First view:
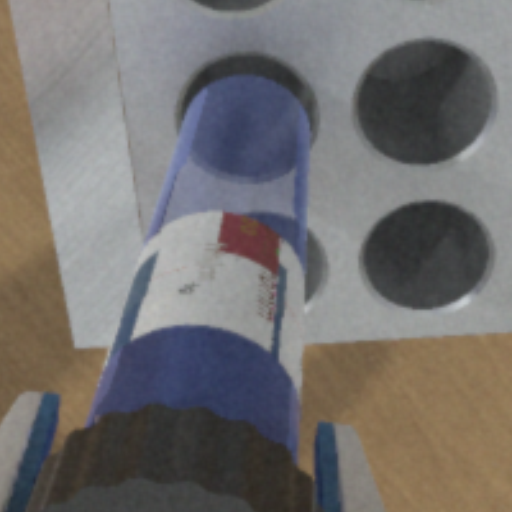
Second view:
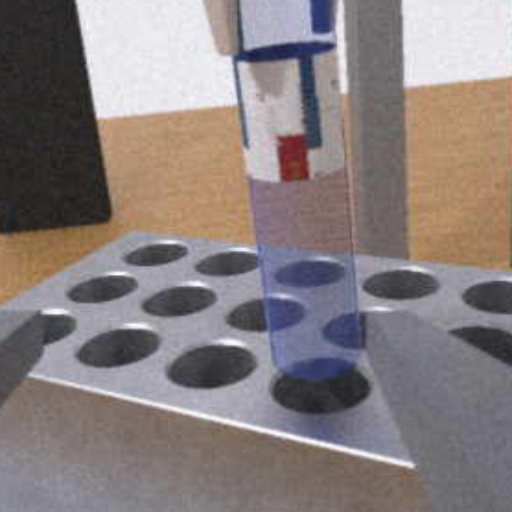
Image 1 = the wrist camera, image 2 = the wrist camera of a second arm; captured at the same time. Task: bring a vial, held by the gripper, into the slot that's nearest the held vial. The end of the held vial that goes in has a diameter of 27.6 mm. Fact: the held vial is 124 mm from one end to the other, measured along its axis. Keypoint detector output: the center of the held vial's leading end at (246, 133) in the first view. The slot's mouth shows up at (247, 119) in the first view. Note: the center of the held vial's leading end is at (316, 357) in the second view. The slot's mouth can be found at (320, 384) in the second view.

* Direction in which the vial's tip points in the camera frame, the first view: [0.06, -0.42, 0.90]
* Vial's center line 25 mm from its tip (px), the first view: (237, 185)
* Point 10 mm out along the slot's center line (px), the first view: (246, 137)
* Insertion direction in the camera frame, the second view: [0.09, 0.93, 0.35]
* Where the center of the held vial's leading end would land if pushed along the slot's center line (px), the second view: (318, 383)
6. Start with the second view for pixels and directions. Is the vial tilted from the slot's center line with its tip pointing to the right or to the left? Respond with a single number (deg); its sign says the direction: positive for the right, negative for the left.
+2
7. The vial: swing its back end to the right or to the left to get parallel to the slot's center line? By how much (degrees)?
2° right
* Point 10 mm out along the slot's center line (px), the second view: (318, 355)
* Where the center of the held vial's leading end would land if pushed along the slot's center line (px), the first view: (247, 116)
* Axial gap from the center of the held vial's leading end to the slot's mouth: 9 mm
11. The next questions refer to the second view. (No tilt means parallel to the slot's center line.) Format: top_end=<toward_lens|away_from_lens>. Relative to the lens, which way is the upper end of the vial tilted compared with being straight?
top_end=toward_lens
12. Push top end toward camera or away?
away
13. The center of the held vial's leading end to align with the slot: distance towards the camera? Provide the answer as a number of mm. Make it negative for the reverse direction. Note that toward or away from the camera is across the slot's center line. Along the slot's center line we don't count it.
+1
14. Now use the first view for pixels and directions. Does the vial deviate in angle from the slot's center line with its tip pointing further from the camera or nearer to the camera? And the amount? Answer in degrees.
0°
